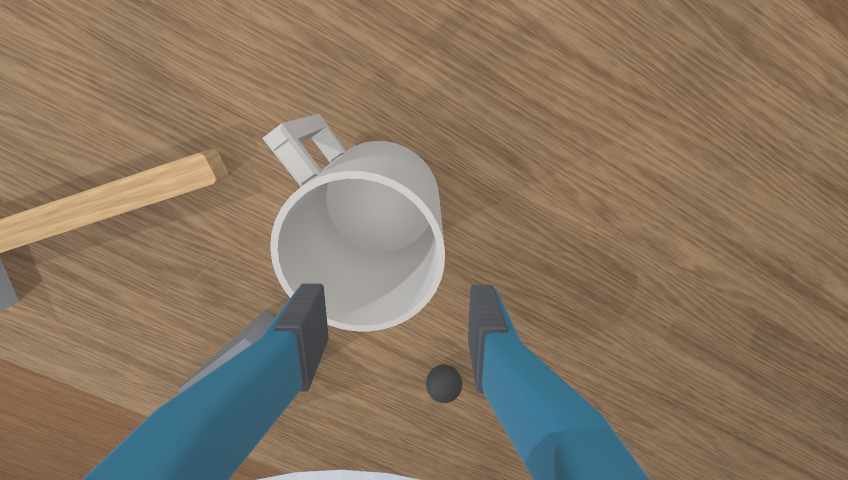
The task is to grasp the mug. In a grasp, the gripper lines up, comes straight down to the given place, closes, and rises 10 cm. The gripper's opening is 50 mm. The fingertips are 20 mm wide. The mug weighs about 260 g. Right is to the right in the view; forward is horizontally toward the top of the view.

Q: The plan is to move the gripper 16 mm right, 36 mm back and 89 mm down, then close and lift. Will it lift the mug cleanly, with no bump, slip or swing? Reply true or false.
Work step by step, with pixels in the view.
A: Open fingertips: (395, 286) and (480, 286)
Their height above the table: 69 mm
Way in: a finger hits the mug at (380, 323).
Answer: false
